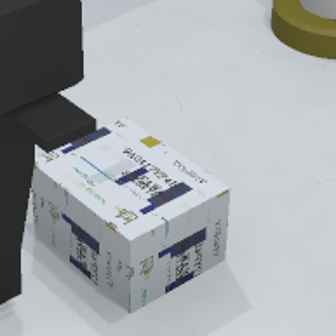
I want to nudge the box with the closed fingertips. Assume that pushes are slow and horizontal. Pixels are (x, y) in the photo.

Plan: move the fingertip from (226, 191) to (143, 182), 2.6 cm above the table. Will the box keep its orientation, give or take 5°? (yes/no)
no
